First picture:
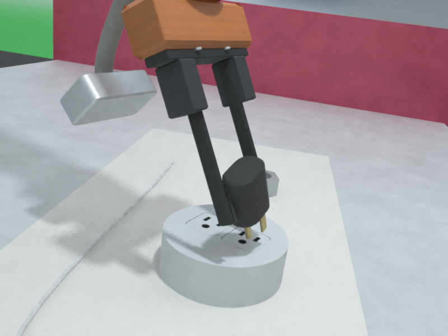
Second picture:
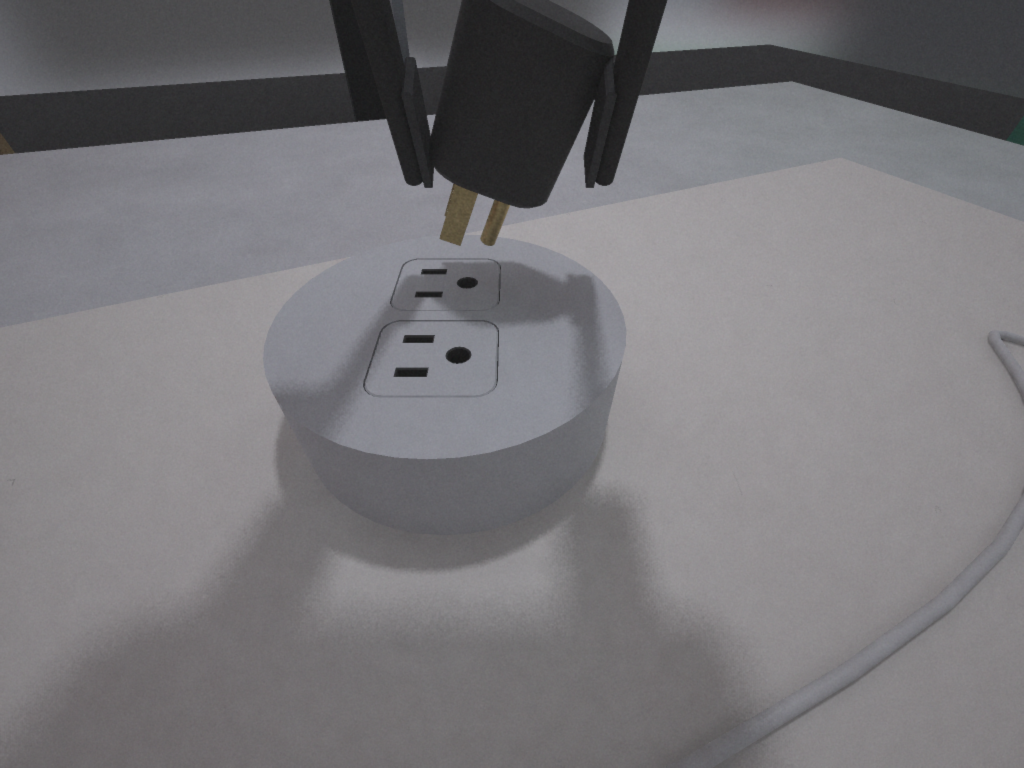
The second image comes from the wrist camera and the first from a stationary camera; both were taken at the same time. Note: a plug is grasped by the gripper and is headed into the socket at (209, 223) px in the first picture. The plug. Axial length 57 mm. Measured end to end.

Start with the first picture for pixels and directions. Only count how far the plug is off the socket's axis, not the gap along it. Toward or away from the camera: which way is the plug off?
Toward the camera
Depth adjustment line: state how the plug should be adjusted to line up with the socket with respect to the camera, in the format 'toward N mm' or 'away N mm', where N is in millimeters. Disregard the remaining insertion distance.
away 25.5 mm
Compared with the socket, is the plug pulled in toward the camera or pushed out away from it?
Pulled in
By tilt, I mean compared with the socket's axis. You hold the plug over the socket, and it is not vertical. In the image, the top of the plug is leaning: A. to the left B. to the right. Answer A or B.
A
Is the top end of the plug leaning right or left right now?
Left
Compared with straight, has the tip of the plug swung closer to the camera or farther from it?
farther
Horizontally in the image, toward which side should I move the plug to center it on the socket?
The left.
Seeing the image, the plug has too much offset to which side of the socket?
The right
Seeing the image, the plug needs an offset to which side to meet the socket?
The left
